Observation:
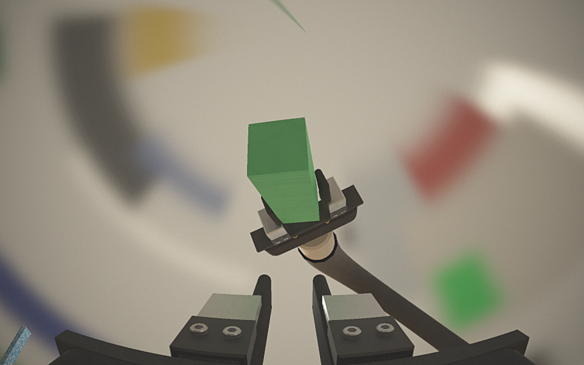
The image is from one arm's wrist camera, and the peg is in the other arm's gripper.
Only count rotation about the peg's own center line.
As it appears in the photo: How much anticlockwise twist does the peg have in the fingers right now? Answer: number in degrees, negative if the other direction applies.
-21.0

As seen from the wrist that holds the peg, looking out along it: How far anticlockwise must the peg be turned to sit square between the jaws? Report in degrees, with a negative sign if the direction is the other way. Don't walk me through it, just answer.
-21.0

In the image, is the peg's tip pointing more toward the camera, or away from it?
toward
